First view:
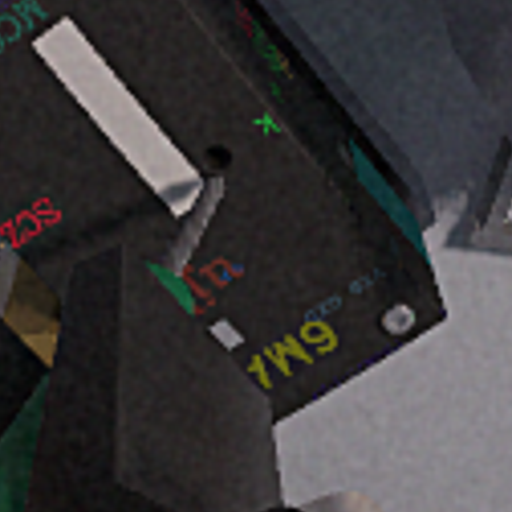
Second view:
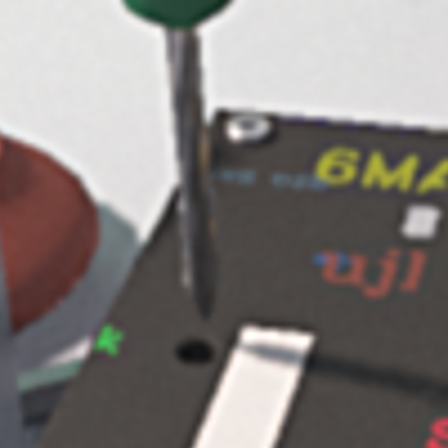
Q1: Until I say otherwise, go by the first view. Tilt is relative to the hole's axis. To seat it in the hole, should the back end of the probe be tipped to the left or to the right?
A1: right
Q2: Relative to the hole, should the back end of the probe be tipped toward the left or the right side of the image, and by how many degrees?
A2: Toward the right side, 9 degrees
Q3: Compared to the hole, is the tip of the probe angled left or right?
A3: Right.
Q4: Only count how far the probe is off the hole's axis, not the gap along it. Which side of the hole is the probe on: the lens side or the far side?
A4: the far side
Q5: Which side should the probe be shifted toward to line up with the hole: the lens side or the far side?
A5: the lens side
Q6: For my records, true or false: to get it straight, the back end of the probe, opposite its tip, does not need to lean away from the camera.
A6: False
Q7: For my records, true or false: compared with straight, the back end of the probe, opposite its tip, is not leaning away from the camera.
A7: True
